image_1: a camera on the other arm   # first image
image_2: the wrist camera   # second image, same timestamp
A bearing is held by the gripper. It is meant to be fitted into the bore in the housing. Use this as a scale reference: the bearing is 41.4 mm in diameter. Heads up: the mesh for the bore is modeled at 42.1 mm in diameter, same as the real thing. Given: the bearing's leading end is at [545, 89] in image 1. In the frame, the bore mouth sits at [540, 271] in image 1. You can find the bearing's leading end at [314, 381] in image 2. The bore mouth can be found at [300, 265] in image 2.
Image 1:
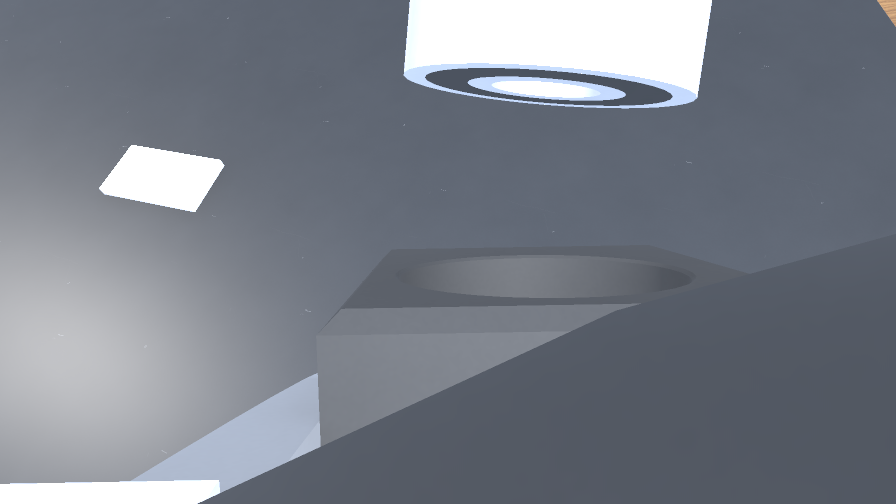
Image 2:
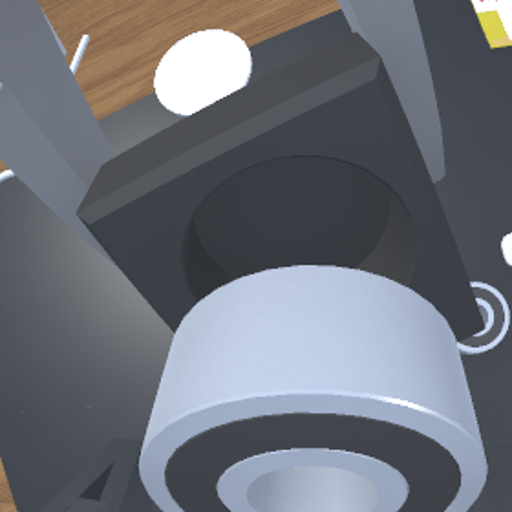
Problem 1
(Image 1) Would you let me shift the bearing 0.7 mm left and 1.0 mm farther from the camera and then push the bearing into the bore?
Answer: Not yet. That move goes the wrong way. Swing the bearing's tail end 7 deg left, pivoting on its leading end. Move the bearing 0.7 mm left and 1.0 mm closer to the camera. Then guide it straight in.
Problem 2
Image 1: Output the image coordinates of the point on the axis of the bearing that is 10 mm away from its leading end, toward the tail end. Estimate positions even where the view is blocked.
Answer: [553, 18]
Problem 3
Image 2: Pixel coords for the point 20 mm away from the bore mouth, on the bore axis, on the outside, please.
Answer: [312, 343]
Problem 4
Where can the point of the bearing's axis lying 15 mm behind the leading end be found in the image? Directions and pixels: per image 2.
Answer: [313, 471]
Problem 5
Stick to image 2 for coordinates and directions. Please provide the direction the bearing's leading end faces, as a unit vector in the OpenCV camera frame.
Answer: [0.02, -0.53, 0.85]
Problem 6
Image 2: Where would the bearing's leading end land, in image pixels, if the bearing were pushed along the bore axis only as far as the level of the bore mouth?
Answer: [298, 270]
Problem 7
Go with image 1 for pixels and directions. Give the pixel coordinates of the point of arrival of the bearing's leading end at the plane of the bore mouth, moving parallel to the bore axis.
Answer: [545, 270]
